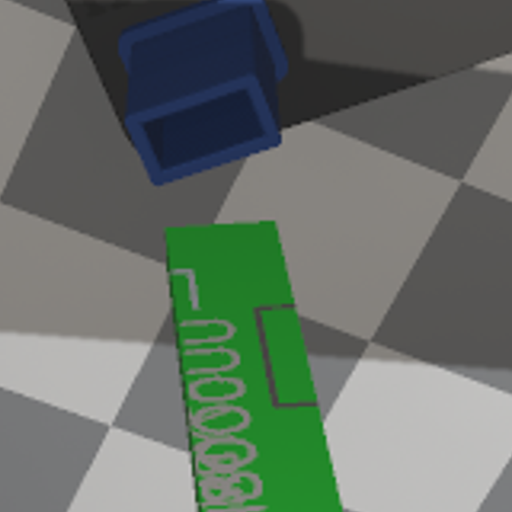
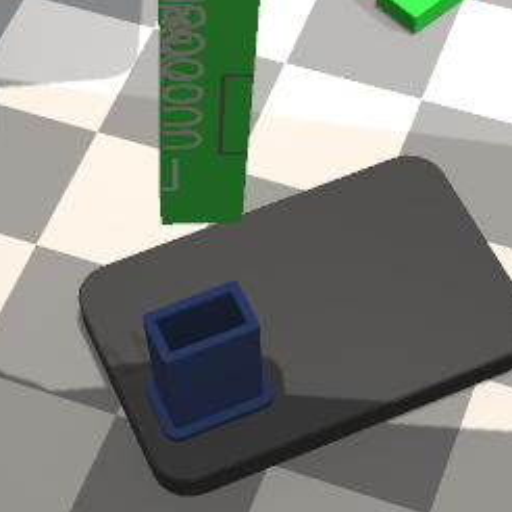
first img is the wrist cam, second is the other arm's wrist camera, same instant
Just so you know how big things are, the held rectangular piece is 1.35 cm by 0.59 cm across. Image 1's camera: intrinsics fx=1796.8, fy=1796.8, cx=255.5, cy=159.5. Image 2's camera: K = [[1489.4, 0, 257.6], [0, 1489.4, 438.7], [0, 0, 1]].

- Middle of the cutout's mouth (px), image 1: (203, 131)
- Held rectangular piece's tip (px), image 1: (220, 242)
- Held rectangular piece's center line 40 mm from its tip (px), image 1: (256, 447)
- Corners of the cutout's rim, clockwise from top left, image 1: (141, 125), (246, 90), (265, 137), (161, 171)
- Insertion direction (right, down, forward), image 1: [-0.03, -0.46, 0.89]
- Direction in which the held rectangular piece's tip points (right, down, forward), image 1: [-0.11, -0.49, 0.87]
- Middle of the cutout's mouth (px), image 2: (200, 320)
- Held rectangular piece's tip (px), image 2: (200, 210)
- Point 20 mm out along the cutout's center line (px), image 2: (193, 258)
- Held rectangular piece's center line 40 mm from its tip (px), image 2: (206, 47)
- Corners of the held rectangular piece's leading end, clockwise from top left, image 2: (159, 196), (239, 194), (242, 223), (161, 225)
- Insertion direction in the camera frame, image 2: [0.03, 0.48, 0.88]
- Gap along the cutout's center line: 32 mm
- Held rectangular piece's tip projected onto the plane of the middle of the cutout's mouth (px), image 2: (211, 316)
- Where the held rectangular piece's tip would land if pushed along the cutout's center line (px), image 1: (218, 125)
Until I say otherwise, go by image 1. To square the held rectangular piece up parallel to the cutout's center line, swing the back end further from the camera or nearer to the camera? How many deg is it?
Nearer, 2°
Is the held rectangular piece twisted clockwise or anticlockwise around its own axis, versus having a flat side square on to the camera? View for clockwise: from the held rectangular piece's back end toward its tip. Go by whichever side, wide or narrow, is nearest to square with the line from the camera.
Clockwise
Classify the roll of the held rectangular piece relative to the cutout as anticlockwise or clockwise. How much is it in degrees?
Clockwise, 19°
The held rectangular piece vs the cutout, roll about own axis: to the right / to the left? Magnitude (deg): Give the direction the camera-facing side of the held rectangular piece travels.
Right, 19°
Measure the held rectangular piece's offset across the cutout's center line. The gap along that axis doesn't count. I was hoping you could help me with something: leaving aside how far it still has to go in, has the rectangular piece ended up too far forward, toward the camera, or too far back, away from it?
forward
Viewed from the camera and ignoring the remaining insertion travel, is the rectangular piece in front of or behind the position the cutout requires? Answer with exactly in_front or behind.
in_front
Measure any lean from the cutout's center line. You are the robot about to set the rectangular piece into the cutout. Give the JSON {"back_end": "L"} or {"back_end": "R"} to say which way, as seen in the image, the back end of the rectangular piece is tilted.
{"back_end": "R"}
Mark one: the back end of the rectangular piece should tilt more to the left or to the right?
left
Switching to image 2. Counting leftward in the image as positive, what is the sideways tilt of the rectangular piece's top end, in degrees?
-5°
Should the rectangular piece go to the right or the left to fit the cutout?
It should go to the left.
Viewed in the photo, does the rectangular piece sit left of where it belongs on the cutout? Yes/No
No
